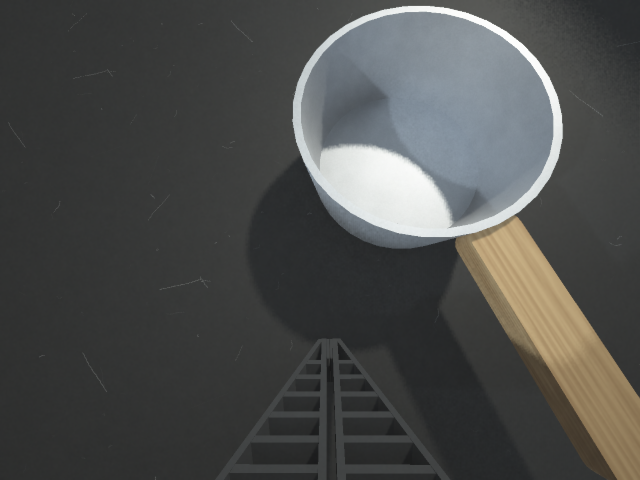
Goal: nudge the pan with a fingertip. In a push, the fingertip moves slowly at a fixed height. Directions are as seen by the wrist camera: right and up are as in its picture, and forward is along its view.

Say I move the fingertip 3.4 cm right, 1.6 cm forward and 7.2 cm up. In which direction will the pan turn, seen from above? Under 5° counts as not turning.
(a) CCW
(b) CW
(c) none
c
